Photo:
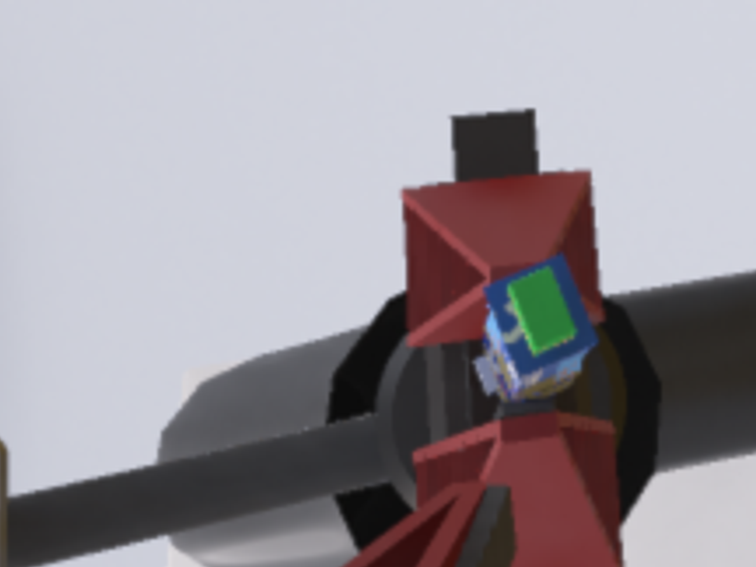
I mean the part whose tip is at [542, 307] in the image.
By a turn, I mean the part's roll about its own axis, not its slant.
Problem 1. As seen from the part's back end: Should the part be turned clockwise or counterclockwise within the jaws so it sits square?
Counterclockwise
